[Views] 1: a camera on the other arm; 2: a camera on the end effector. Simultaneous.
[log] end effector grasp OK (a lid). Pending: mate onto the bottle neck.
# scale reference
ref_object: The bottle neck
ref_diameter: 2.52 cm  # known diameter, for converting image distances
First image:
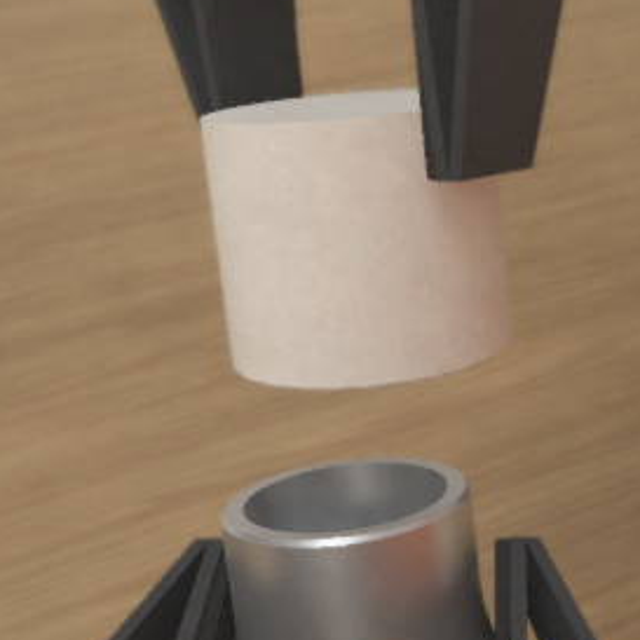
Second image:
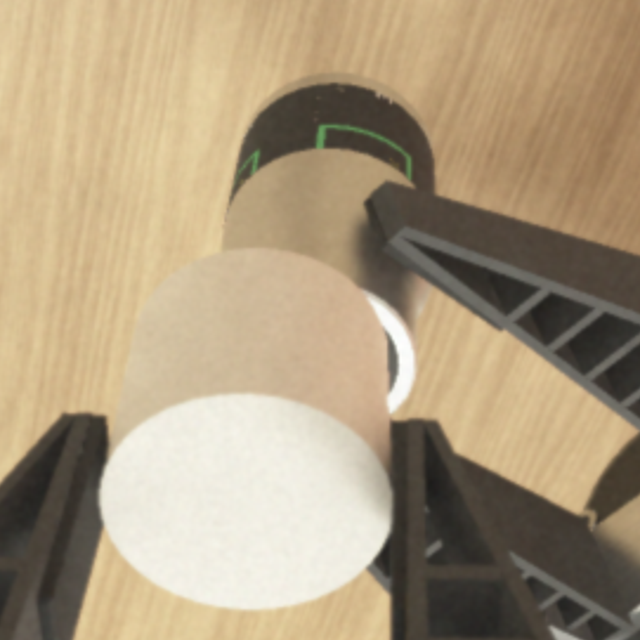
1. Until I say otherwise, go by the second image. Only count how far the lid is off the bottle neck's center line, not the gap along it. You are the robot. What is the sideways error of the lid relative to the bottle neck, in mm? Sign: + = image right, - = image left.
-7.3 mm

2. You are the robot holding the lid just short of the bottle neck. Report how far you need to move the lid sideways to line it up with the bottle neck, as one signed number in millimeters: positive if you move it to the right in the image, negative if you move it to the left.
+7.3 mm

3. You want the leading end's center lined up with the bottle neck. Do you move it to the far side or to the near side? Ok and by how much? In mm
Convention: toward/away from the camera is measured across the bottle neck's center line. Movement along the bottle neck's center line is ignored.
far side, 9.9 mm

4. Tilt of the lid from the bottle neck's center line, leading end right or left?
left

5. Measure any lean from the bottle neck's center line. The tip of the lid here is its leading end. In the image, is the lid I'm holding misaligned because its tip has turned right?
No

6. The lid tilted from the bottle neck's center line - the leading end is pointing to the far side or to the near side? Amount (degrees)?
near side, 0.7°

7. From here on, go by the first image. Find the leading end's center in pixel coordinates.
[373, 349]

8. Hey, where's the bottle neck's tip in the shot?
[346, 495]

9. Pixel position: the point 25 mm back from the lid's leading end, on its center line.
[348, 113]

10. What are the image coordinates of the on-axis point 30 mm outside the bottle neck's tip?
[309, 198]

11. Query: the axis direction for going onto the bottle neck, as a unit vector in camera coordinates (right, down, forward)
[0.09, 0.97, 0.23]

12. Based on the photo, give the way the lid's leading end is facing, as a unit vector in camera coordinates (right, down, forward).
[0.08, 0.96, 0.26]

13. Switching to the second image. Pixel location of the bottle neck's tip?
[319, 363]

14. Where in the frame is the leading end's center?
[260, 352]

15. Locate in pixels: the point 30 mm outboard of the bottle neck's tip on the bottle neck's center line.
[305, 528]

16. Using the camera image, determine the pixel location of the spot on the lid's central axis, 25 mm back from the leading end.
[247, 501]

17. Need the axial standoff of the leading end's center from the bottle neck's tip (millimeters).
12.1 mm

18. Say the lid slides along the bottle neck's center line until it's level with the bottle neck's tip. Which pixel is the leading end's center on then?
[269, 294]

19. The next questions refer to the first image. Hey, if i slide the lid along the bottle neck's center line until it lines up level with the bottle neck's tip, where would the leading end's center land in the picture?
[385, 456]
